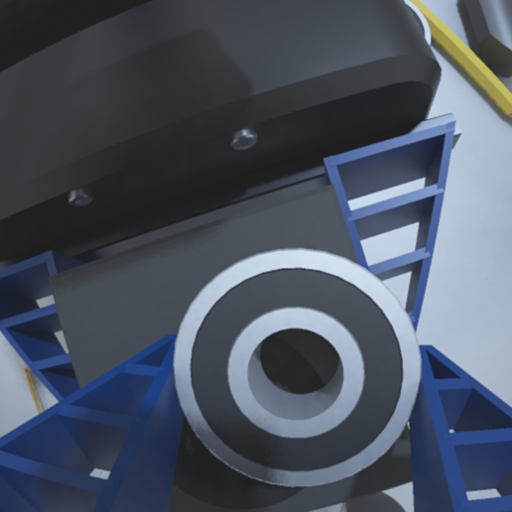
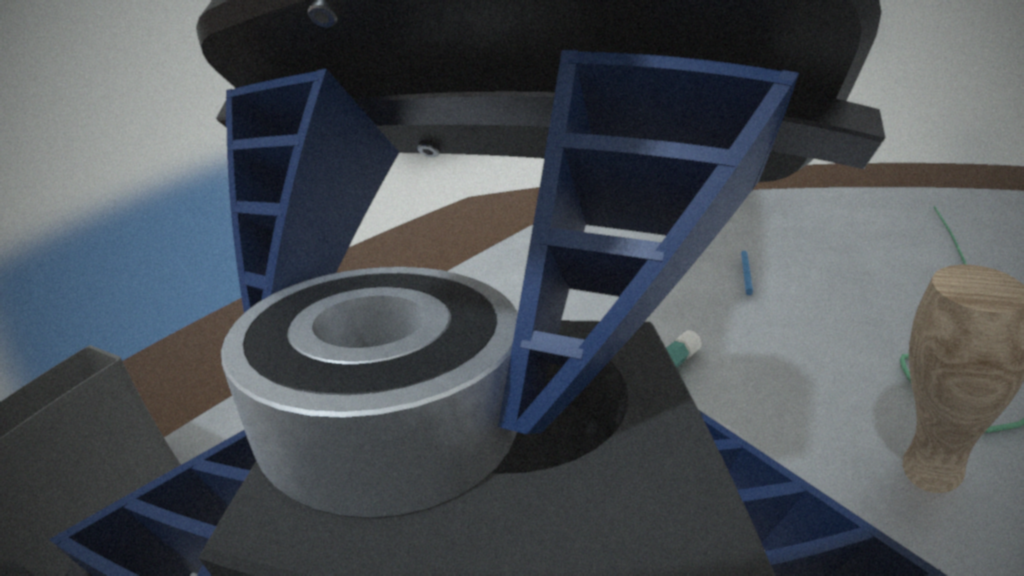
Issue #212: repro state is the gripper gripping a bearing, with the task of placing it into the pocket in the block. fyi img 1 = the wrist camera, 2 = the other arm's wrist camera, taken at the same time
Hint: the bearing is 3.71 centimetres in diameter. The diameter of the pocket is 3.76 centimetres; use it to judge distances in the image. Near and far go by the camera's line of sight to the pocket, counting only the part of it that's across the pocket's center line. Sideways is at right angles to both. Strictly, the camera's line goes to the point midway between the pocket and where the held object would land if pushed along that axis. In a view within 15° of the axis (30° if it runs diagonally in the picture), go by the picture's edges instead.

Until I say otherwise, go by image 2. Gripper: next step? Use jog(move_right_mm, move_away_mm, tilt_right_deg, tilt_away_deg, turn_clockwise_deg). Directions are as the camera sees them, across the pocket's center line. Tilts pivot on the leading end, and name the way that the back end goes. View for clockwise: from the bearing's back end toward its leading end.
jog(17.5, 5.6, 0, 0, 0)
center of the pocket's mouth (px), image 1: [230, 423]
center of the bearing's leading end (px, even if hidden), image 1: [299, 356]
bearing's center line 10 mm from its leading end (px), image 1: [296, 368]
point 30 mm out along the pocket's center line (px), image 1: [185, 500]
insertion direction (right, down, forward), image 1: [0.02, 0.09, 1.00]
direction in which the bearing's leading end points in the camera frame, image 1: [0.02, 0.09, 1.00]
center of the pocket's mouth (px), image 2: [502, 383]
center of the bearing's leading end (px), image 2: [382, 411]
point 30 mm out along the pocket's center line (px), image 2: [504, 179]
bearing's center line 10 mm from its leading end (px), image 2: [372, 348]
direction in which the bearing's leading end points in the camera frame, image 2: [-0.02, 0.92, 0.39]
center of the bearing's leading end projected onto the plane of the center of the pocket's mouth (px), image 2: [382, 413]
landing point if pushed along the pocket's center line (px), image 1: [299, 355]
